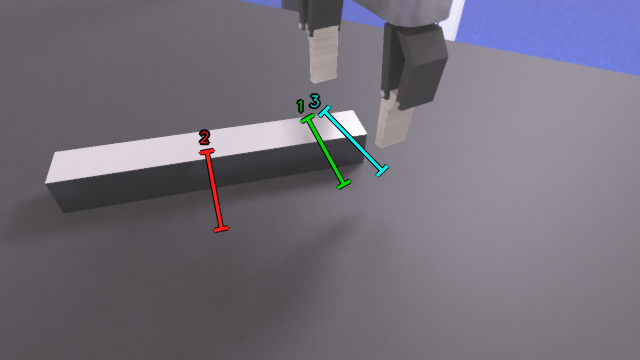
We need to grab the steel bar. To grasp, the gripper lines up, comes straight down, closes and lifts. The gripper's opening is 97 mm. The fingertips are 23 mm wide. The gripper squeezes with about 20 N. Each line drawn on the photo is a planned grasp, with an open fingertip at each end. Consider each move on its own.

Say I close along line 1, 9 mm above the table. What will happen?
It swings in the fingers, since they grip too far from its center of mass.

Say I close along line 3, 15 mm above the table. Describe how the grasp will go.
It swings in the fingers, since they grip too far from its center of mass.

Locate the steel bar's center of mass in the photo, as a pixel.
(219, 157)
